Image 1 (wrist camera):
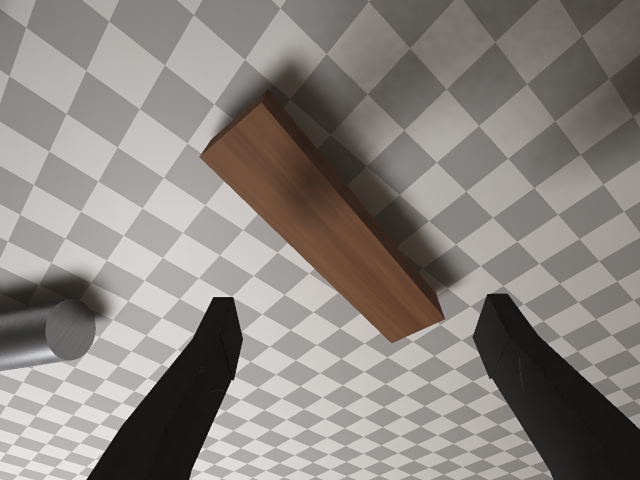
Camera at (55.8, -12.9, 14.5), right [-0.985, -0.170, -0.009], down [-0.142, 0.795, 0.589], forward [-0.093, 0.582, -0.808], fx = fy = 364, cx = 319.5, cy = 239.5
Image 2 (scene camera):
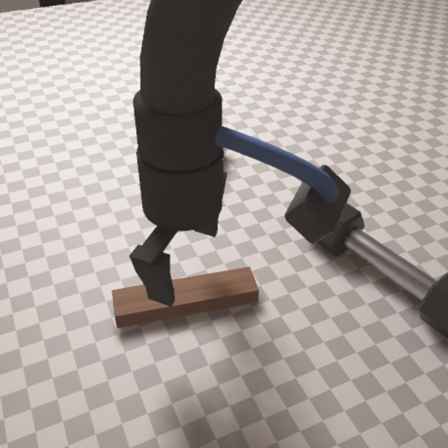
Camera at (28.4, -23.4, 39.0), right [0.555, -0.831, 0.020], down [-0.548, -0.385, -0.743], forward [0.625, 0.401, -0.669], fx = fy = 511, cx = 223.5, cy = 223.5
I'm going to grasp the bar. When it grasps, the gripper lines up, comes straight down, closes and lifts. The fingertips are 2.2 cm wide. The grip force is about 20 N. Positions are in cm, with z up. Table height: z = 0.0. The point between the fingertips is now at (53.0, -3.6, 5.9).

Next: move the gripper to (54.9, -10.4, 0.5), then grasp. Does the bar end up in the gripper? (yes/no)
no

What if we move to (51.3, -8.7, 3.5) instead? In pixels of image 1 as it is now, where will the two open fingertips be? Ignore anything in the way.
(310, 165) and (570, 160)

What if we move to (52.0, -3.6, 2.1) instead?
(278, 254) and (470, 251)
